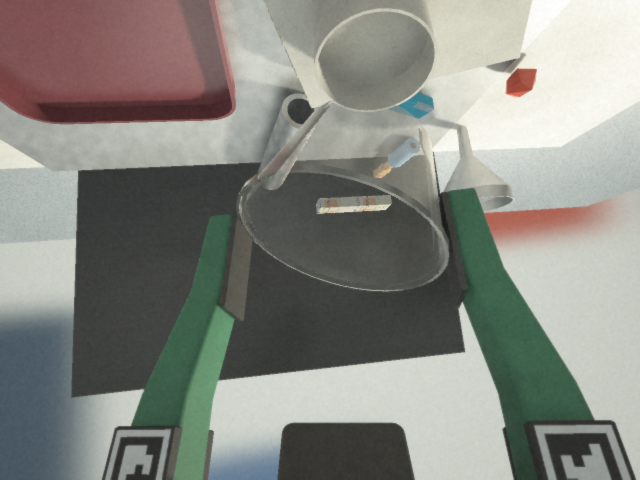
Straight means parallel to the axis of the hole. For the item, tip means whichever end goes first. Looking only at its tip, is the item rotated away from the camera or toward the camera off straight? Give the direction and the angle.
Away from the camera, 9°
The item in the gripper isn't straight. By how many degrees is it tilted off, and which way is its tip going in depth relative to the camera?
9°, tip away from the camera
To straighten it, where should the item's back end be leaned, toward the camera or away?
It should be leaned away from the camera.
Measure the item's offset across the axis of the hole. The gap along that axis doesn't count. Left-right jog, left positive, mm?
-7.3 mm
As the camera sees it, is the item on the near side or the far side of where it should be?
the near side
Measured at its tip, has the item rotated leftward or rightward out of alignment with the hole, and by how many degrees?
Rightward, 16°
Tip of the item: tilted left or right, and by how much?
Right by 16°
